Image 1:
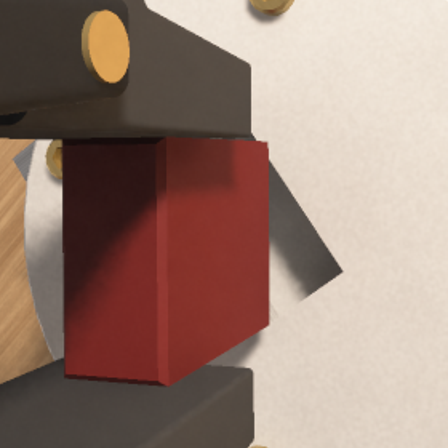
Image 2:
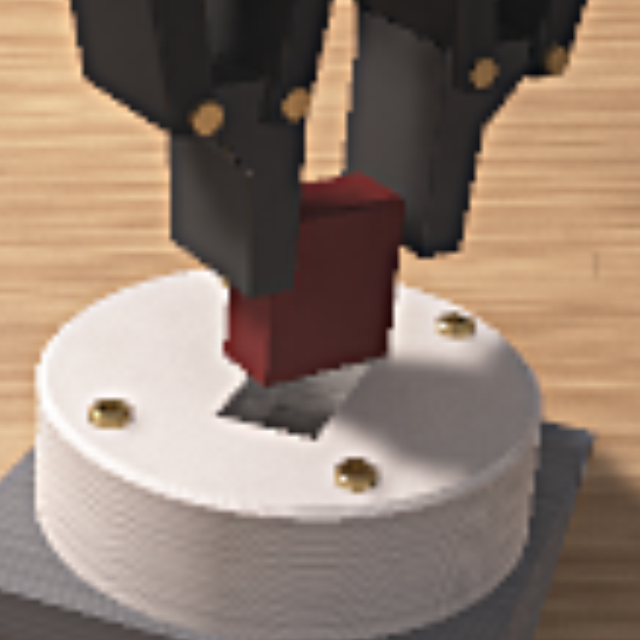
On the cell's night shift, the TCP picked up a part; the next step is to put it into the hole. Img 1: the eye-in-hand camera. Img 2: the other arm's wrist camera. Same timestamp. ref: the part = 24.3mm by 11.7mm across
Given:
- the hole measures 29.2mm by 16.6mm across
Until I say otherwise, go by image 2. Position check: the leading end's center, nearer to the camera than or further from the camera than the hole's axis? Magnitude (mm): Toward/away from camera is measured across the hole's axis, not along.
Further, 1.4 mm
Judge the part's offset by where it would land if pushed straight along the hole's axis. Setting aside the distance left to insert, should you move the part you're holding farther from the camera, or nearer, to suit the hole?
Nearer
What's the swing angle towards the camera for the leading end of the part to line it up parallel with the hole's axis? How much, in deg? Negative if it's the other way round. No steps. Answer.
-1
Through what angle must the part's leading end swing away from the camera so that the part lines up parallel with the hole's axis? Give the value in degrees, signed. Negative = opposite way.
1
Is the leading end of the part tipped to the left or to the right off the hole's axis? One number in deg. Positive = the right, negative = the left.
-1
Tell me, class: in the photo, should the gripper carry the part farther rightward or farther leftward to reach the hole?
It should carry it farther leftward.
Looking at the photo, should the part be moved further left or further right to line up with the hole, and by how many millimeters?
Further left, 1.1 mm
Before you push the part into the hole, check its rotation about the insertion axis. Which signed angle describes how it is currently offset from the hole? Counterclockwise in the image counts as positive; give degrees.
-35°
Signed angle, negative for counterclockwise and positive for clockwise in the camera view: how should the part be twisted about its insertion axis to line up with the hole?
-35°
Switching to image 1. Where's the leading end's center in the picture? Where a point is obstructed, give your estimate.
[230, 231]
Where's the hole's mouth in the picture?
[239, 217]
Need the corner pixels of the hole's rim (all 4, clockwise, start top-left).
[143, 166], [229, 98], [343, 271], [249, 337]
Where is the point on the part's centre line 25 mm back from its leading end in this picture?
[129, 256]
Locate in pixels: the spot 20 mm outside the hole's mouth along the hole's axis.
[169, 227]
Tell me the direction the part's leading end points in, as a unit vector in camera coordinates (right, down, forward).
[0.26, -0.01, 0.97]
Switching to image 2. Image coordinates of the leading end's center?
[306, 358]
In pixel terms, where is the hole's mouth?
[297, 385]
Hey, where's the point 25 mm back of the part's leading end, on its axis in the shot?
[319, 215]
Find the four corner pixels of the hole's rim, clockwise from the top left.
[281, 336], [375, 358], [315, 440], [214, 415]
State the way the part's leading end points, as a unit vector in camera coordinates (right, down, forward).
[-0.09, 0.93, 0.35]
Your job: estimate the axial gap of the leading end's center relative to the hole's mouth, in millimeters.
4.2 mm
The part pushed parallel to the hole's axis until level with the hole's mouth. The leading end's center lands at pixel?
[304, 381]
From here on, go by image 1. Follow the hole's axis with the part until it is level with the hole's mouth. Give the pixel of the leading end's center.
[242, 229]
